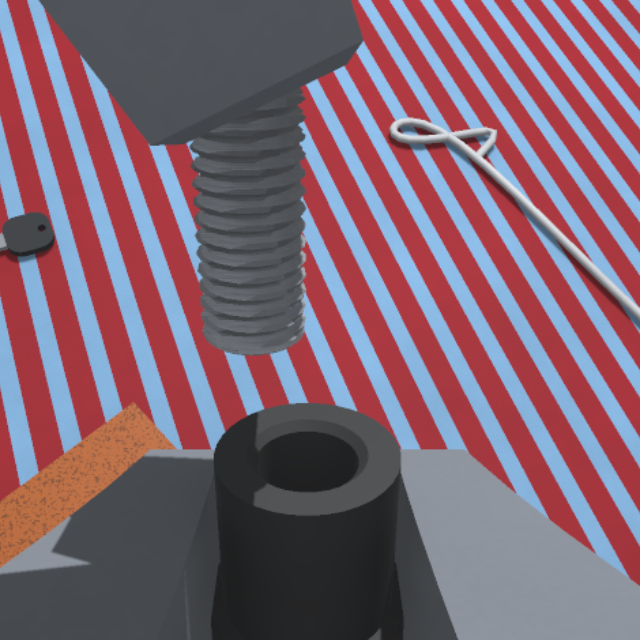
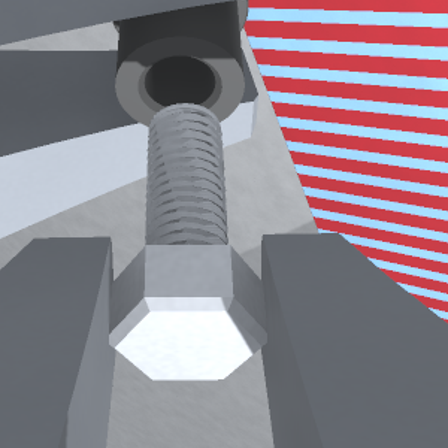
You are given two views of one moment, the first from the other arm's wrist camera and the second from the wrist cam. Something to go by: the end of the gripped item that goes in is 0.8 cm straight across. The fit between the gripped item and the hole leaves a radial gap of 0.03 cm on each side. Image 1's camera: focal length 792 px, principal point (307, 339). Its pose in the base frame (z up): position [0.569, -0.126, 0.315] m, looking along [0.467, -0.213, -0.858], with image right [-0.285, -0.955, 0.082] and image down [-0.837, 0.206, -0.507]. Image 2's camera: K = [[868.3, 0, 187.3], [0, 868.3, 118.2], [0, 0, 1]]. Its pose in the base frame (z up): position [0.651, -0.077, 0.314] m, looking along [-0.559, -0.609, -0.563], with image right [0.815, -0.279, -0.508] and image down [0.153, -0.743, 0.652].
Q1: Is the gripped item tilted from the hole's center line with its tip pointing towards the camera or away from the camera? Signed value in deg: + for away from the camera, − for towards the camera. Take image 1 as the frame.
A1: 0.0
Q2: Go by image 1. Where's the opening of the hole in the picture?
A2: (307, 453)
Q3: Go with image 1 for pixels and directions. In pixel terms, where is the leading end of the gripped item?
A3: (254, 332)
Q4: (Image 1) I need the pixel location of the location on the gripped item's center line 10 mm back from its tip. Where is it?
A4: (249, 206)
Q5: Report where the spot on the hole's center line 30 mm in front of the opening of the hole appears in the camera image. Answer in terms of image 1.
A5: (307, 76)
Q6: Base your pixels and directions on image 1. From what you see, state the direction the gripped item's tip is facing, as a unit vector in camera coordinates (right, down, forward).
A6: [0.00, 0.88, 0.47]
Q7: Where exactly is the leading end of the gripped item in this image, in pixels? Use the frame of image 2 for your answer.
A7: (184, 128)
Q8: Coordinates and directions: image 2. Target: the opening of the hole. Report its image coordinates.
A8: (180, 87)
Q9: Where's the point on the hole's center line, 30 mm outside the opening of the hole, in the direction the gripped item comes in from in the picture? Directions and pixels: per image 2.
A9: (182, 299)
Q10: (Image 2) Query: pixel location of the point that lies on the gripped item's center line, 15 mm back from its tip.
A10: (186, 239)
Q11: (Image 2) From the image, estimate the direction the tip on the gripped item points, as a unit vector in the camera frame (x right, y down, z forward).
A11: [-0.01, -0.69, 0.72]
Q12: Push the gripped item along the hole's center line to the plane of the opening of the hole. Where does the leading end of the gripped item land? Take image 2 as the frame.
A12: (183, 61)
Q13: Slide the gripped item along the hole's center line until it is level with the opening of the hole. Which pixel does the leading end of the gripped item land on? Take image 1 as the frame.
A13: (258, 450)
